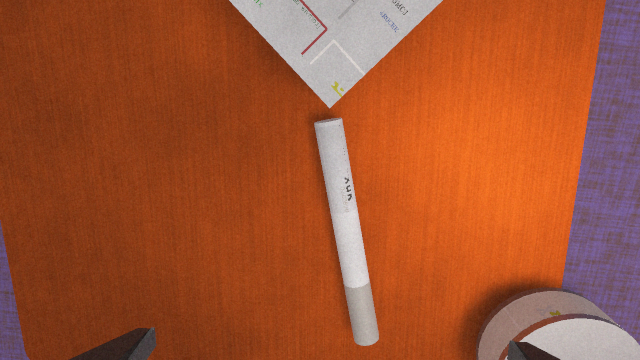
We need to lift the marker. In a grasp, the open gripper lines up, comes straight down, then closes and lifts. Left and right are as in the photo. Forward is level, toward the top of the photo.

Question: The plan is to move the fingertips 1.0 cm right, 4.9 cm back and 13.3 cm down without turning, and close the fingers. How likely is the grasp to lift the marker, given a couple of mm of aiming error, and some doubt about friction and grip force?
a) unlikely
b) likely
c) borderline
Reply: b
